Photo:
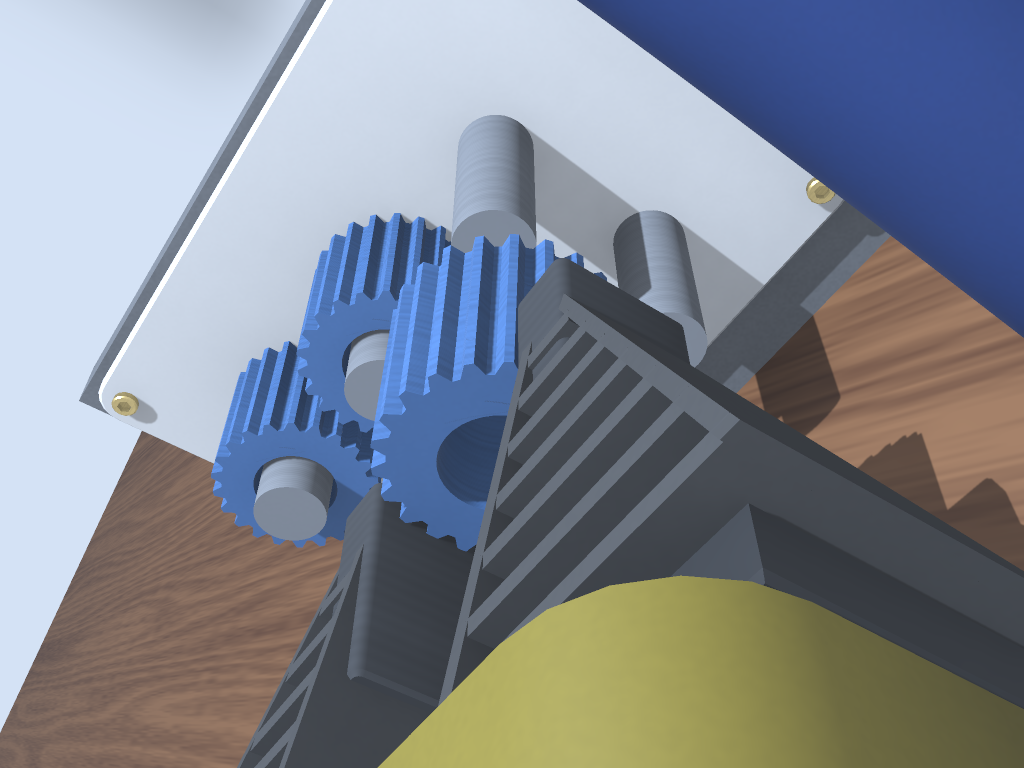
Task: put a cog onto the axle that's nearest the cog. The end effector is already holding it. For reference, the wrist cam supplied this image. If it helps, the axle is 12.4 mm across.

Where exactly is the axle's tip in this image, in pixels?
(493, 247)
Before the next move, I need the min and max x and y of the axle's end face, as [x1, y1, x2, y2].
[451, 210, 536, 283]
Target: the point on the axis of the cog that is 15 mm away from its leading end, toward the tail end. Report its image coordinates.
(504, 411)
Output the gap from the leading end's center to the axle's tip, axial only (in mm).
28.1 mm
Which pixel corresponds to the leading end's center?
(508, 332)
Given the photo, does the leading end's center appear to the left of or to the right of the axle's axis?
Right
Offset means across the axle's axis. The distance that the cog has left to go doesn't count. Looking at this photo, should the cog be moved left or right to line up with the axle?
It should be moved left.
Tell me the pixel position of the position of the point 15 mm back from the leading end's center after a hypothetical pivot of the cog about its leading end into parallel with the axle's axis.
(508, 408)
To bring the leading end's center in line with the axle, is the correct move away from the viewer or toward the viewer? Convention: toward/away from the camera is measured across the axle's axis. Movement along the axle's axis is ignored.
Away
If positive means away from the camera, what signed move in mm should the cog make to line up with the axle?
+4.7 mm
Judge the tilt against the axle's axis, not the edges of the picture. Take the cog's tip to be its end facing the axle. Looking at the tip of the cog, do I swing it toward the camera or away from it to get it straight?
Away
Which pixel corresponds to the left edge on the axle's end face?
(450, 247)
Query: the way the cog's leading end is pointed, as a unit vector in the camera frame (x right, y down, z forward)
[0.03, -0.64, 0.77]
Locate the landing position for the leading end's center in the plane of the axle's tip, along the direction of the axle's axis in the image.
(508, 219)
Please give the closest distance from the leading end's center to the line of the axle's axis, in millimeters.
5.2 mm
